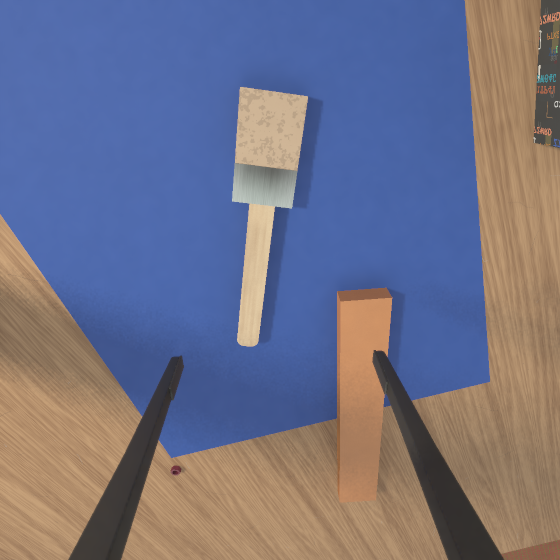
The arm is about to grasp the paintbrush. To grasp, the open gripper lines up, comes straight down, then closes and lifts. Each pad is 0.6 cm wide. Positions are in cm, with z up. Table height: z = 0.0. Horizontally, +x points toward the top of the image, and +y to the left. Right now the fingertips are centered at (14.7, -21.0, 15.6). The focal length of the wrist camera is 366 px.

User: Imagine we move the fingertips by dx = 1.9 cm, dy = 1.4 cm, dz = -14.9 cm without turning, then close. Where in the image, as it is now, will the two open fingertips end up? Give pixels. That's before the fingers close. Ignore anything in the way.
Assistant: (204, 201) and (304, 199)

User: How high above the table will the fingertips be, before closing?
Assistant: 0.8 cm

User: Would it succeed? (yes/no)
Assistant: yes

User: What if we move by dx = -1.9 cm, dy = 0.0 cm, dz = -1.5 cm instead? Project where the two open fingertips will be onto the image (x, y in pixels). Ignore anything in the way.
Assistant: (196, 373) and (359, 368)

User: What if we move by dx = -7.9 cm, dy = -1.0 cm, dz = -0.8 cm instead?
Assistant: (226, 475) and (370, 470)

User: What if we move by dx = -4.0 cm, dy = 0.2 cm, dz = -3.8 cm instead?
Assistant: (205, 373) and (342, 369)

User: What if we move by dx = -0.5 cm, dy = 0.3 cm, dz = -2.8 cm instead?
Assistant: (190, 328) and (349, 323)

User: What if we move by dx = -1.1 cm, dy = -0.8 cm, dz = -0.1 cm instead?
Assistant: (207, 380) and (389, 375)

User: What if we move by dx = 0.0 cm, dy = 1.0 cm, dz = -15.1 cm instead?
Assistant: (212, 226) and (308, 224)

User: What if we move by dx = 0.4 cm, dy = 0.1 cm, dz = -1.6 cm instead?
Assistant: (188, 327) and (362, 322)

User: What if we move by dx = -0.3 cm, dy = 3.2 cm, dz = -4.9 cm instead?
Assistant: (140, 301) and (283, 297)
